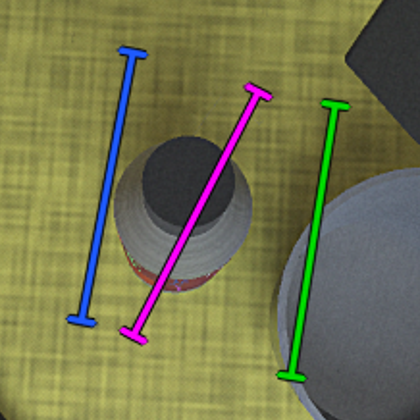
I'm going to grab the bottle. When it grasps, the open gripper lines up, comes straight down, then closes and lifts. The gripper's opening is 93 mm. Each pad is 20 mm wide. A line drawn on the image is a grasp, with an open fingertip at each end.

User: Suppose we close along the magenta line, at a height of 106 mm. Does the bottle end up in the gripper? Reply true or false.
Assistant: true
